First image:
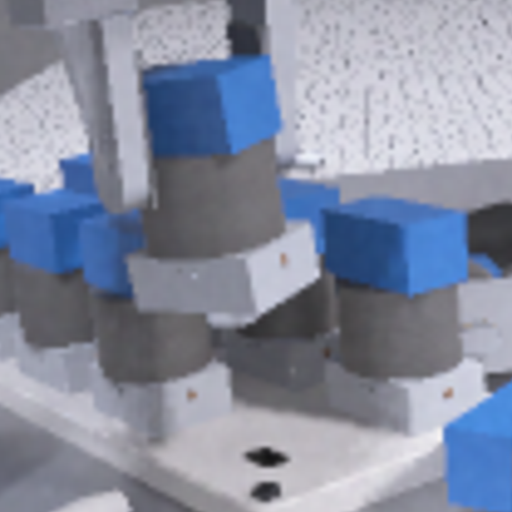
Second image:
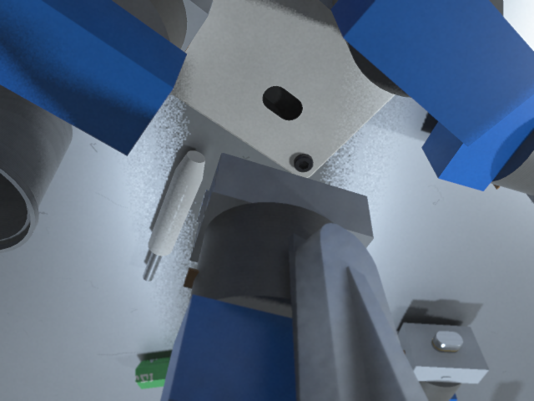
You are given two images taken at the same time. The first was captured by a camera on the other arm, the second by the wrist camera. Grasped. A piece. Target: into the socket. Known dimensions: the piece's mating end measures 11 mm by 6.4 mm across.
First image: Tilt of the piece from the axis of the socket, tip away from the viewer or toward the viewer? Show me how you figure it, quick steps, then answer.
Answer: If it were straight, the piece would be seen about 74° from end-on
It's seen about 71° from end-on
Its rear end leans 74 - 71 = 3° toward the viewer, so its tip points away from the viewer
Answer: away
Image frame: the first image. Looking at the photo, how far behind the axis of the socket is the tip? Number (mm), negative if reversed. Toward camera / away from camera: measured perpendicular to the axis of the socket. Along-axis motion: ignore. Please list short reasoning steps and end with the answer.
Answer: The first image: tip at [233, 319], socket at [266, 457]
The second image: tip at [280, 191], socket at [282, 103]
Let g be the gap along the axis, d the offset away from the first image's camera, and s the offset to the right in the first image
s ≈ -3.1 mm
In the first image it looks 26.3 mm out along the axis: 0.93 g + 0.36 d = 26.3
In the second image it looks 18.1 mm out along the axis: 0.44 g - 0.86 d - 0.26 s = 18.1
Solving: g = 30.1 mm, d = -4.7 mm
Answer: -4.7
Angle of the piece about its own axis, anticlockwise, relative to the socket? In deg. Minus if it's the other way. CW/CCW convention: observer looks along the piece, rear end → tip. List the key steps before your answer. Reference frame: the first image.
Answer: Across its tip, its midline runs from [212, 318] to [255, 320]
Matched to the socket, that would run from [219, 314] to [248, 324]
So it's rolled about 19° anticlockwise
Answer: 19
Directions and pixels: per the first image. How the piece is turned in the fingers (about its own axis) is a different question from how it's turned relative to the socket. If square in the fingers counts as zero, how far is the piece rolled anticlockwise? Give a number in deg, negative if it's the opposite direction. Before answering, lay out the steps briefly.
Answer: Across its tip, its midline runs from [212, 318] to [255, 320]
Square in the fingers, that would run from [219, 314] to [248, 324]
So it's rolled about 19° anticlockwise
Answer: 19
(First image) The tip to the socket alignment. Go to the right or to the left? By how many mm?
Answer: right, 3.1 mm
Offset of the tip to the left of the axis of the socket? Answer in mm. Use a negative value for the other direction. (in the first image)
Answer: 3.1
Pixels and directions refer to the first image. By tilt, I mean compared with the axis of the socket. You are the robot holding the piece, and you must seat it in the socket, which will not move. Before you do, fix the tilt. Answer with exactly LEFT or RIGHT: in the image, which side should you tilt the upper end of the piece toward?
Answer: RIGHT
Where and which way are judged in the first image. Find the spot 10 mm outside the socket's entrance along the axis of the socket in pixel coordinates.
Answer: [260, 409]
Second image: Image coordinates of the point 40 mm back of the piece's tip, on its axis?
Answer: [269, 379]
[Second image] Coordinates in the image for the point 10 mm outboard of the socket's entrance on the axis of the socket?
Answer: [284, 122]
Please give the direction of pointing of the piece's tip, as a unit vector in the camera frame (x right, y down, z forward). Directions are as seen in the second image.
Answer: [0.06, -0.69, 0.72]
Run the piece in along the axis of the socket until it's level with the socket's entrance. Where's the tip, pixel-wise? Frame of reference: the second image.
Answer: [277, 122]
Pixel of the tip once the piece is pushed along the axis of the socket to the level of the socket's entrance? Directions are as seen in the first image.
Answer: [251, 468]
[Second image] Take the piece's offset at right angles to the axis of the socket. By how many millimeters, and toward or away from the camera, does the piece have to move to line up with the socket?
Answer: 5.4 mm toward the camera.
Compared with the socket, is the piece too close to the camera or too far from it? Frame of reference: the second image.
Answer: Too far
